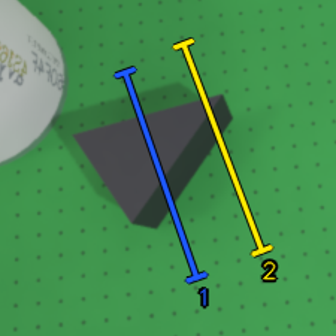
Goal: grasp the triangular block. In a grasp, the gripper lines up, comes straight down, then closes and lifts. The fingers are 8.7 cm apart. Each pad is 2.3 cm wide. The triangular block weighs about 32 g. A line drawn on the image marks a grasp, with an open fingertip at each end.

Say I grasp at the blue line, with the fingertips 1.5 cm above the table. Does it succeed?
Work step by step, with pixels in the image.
Open fingertips: [125, 72] and [196, 277]
Way in: clear.
The fingers overlap it by 2.1 cm from their tips.
Width at the pads: 3.6 cm
Once gripped, the pads press on it head-on.
Weight: about 32 g
Center of mass: [155, 158], 0.2 cm horizontally from the middle of where it's gripped
The pads can hold that.
Answer: Yes.
